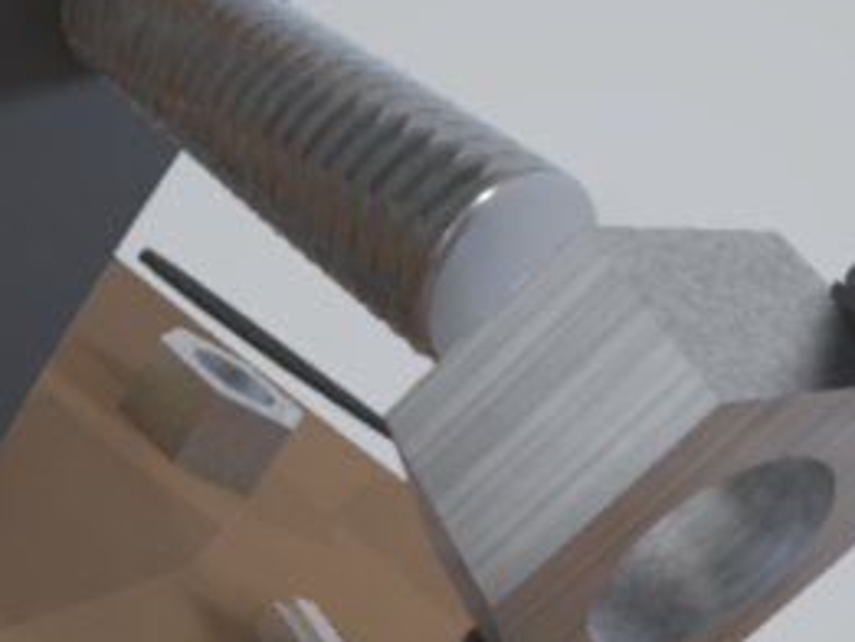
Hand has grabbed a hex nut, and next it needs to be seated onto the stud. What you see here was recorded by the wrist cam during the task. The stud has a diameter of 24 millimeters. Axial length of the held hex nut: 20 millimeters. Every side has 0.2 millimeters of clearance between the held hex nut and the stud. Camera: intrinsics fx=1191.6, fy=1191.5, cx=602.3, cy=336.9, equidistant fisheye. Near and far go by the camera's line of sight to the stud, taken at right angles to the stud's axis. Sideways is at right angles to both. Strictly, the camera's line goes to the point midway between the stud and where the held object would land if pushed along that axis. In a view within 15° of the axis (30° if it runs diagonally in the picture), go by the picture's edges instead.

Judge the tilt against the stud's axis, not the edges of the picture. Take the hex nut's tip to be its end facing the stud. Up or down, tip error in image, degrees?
Up 14.2°

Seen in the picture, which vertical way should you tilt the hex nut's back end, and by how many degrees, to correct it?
Up, 14.2°

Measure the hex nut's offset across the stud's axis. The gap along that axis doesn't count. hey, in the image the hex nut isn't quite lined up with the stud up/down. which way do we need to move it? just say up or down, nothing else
up

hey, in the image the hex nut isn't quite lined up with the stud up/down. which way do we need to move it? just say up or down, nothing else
up

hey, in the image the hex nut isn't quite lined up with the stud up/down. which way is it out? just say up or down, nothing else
down

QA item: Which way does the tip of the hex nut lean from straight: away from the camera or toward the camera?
The tip leans 4.1° away from the camera.

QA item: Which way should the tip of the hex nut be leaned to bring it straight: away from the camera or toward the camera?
The tip should be leaned 4.1° toward the camera.
